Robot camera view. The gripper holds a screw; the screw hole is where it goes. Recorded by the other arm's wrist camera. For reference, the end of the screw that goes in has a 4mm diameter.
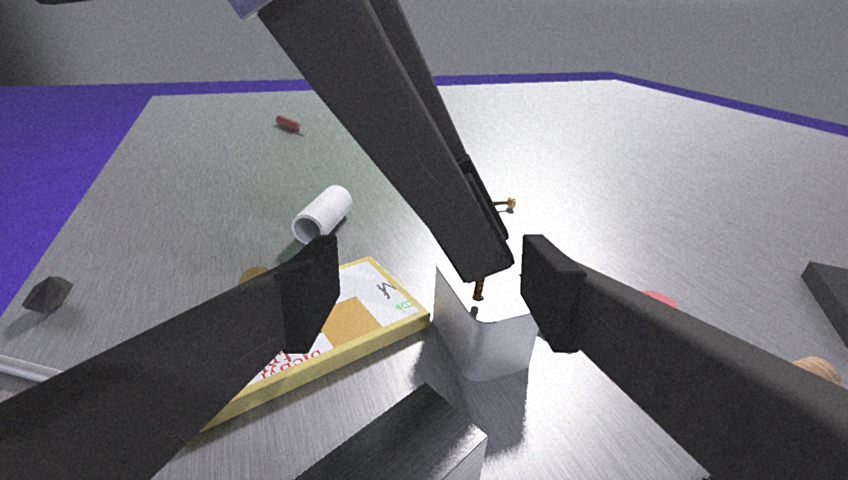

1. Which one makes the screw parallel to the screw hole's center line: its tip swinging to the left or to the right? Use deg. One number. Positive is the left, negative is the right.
-3
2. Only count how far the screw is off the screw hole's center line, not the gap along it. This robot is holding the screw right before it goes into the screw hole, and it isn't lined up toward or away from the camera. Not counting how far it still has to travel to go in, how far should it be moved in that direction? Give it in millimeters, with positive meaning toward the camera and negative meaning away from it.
-4.1 mm
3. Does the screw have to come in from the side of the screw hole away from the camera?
No
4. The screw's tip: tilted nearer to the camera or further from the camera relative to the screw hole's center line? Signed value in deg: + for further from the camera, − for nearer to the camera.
-5
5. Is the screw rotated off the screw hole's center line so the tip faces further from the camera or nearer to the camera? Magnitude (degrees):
5 deg nearer
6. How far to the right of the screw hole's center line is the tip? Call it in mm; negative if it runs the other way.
-0.5
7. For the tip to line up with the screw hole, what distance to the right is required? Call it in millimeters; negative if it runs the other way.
+0.5
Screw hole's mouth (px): (477, 297)
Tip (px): (476, 299)
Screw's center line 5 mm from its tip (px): (478, 288)
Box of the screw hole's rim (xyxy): [471, 293, 484, 301]
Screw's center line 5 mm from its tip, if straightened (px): (477, 289)
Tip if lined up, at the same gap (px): (478, 293)
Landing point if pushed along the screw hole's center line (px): (475, 303)
